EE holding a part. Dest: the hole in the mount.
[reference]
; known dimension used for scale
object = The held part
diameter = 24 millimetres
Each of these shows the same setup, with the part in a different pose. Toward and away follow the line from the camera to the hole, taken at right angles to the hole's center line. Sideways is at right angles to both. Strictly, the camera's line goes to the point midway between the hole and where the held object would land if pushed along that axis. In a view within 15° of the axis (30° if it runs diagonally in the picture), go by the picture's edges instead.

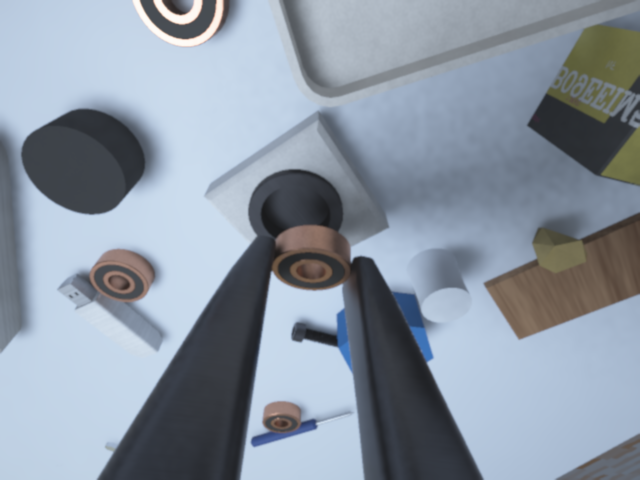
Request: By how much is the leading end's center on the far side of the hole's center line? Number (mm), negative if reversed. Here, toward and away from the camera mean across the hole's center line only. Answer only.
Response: +1.5
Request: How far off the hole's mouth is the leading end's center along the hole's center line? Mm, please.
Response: 16.1 mm

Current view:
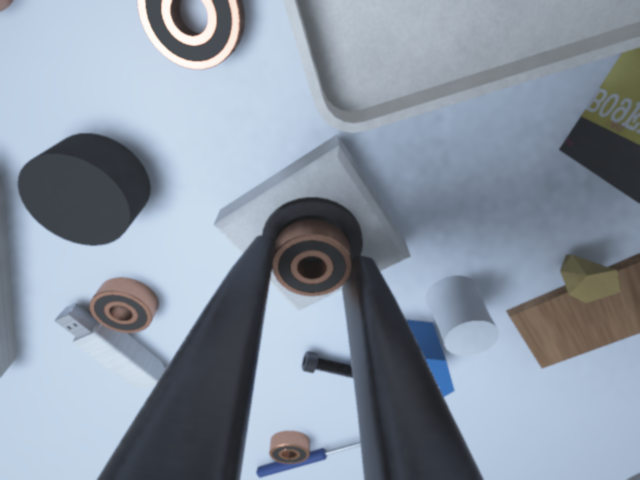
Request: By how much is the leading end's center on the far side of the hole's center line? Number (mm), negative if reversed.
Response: 0.0
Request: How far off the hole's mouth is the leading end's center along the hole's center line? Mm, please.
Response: 2.5 mm

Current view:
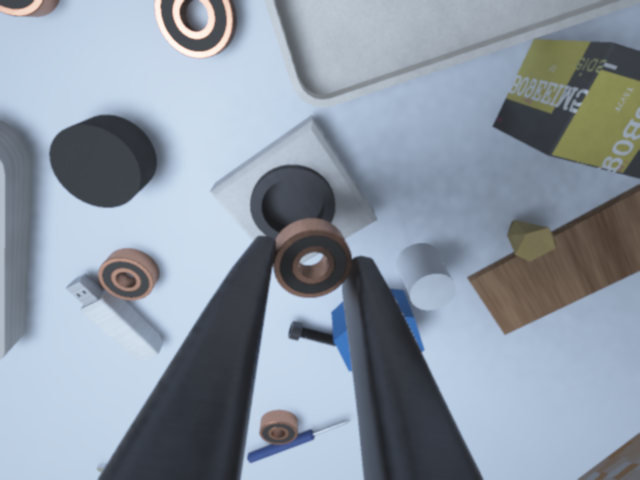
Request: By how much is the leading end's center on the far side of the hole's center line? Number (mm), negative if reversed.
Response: +1.8
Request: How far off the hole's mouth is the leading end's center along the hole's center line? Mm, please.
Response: 29.0 mm

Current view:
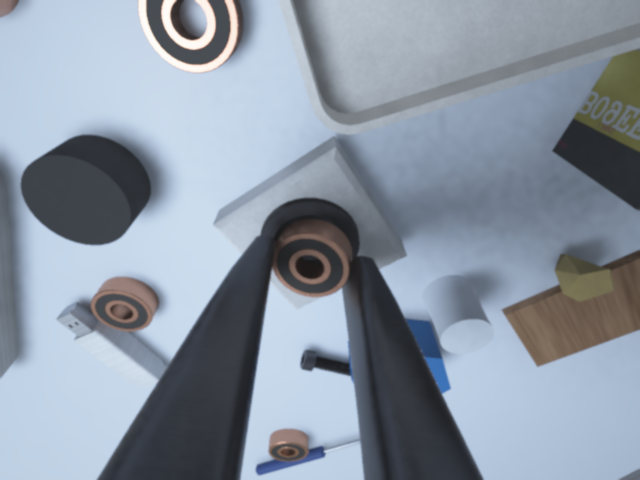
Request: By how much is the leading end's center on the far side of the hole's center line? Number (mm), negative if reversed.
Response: -0.9
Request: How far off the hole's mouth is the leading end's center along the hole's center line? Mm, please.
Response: 4.3 mm

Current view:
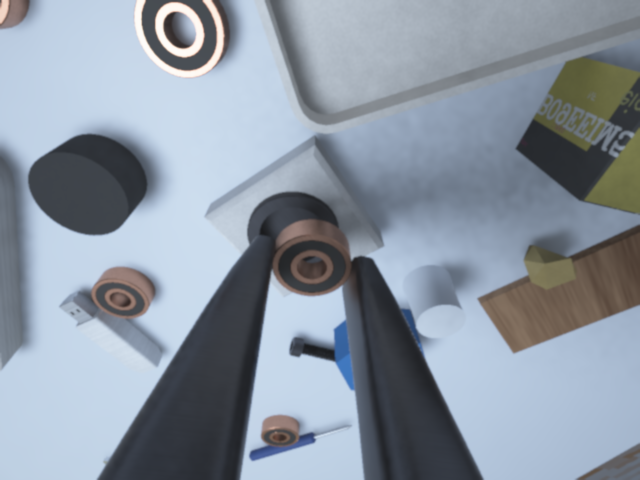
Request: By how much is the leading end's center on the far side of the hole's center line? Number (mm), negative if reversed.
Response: -4.7
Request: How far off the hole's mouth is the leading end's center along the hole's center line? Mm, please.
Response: 14.5 mm

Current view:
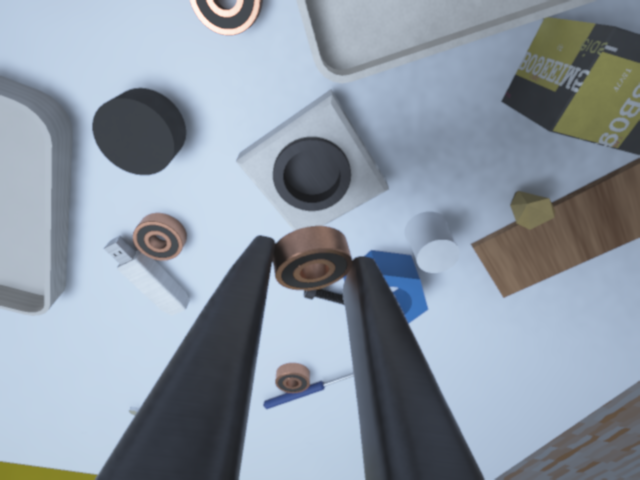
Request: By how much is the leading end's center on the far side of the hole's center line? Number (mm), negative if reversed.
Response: +1.9
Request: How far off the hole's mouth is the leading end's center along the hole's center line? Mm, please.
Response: 47.9 mm

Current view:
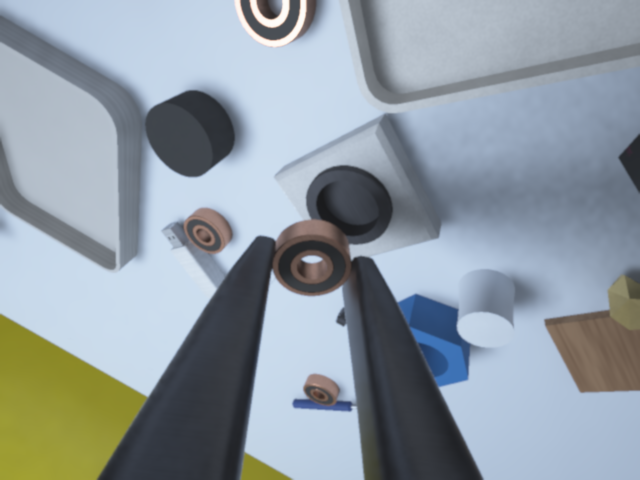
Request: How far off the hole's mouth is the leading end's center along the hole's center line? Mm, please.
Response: 27.5 mm

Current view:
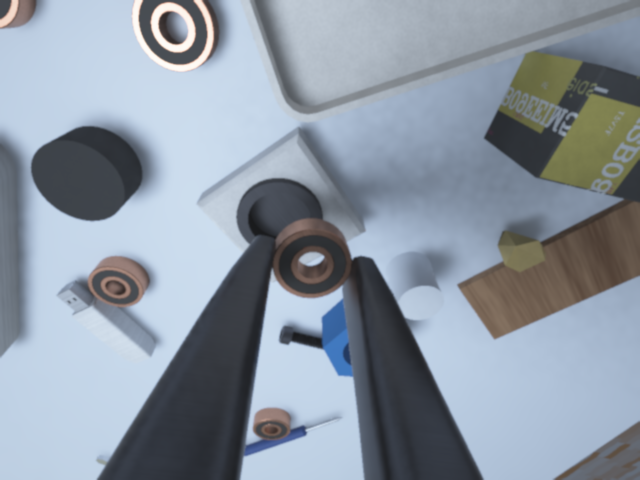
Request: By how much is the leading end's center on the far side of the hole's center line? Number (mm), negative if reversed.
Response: -3.8
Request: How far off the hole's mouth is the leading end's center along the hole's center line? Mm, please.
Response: 25.3 mm
